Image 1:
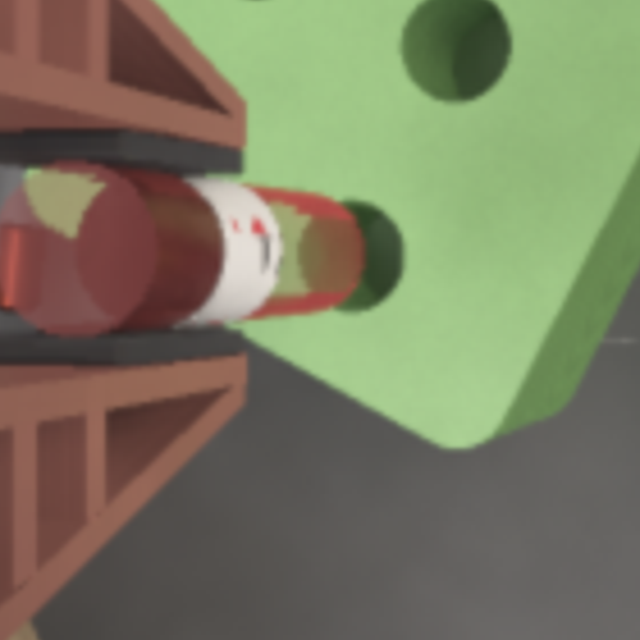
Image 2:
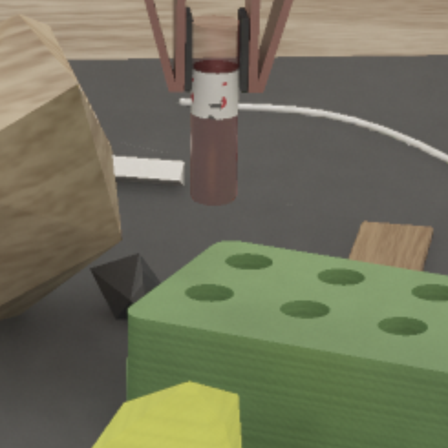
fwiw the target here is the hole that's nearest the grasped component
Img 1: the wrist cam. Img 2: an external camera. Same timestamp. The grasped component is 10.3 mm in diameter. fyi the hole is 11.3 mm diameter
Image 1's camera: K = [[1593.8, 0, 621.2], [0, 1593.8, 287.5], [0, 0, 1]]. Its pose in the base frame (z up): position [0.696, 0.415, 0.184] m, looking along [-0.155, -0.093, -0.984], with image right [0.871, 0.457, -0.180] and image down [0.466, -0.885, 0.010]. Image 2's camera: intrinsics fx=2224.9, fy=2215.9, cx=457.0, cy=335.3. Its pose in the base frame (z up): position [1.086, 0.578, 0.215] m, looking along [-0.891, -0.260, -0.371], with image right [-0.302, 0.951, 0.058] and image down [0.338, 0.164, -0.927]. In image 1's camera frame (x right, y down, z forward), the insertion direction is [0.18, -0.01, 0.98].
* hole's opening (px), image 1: (351, 256)
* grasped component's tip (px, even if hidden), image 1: (308, 253)
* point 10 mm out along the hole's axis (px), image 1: (313, 255)
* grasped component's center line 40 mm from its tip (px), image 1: (79, 249)
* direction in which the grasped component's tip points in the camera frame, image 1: [0.14, -0.02, 0.99]
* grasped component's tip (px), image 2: (213, 198)
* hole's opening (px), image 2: (209, 292)
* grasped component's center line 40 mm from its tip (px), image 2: (215, 24)
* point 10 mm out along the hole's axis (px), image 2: (210, 251)
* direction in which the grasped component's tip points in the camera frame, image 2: [-0.06, 0.91, 0.41]
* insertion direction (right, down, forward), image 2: [-0.06, 0.93, 0.37]
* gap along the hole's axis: 24.6 mm
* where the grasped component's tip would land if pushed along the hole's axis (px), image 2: (211, 301)
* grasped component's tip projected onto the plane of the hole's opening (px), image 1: (401, 256)

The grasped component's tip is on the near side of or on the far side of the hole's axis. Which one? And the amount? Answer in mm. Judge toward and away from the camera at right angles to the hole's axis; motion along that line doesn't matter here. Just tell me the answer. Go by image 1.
near side, 5.2 mm

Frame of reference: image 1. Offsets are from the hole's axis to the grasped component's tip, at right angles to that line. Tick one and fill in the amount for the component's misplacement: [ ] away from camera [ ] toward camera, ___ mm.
Toward camera, 5.2 mm

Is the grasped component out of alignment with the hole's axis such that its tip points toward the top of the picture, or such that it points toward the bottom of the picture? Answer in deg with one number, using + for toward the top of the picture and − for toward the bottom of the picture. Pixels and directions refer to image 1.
0

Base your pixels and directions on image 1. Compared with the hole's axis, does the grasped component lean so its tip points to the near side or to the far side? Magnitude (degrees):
far side, 2°

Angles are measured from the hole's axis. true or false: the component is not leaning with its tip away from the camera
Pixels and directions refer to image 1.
false

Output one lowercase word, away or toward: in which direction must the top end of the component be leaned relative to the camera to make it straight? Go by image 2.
away

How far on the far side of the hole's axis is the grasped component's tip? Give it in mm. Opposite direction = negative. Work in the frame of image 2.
-5.2

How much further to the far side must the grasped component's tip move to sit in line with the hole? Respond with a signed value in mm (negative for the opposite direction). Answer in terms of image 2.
5.2
